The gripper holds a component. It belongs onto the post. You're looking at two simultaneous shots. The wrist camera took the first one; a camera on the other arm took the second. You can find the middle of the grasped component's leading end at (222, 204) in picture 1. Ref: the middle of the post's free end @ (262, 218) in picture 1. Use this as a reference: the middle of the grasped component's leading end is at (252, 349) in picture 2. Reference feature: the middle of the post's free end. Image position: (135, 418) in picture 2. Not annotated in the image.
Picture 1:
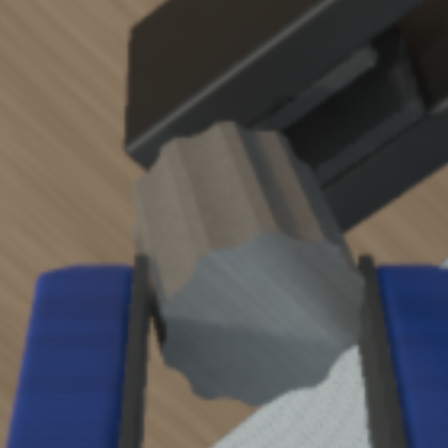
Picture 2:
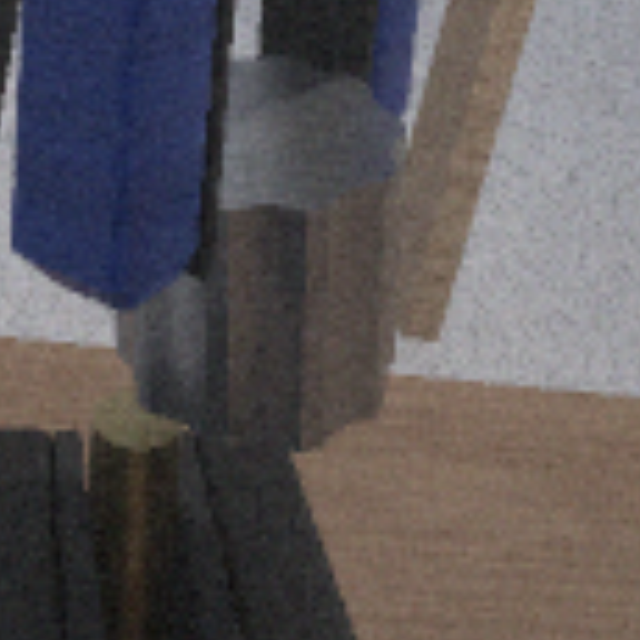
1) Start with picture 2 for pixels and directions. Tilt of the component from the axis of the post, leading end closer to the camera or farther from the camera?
farther

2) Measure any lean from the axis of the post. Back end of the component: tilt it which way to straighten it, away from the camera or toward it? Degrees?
Away from the camera, 7°

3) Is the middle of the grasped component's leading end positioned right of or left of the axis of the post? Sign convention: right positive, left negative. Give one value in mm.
6.1

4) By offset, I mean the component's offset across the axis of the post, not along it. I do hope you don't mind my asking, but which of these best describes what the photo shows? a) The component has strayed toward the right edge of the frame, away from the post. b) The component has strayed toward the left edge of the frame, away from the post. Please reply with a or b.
a
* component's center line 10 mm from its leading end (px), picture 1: (250, 282)
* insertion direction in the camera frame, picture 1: [-0.07, -0.43, 0.90]
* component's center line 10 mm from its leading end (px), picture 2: (253, 196)
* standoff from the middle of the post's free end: 4.7 mm
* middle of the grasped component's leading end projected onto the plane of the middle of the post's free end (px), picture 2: (247, 422)
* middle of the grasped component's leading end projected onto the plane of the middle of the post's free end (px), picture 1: (217, 170)
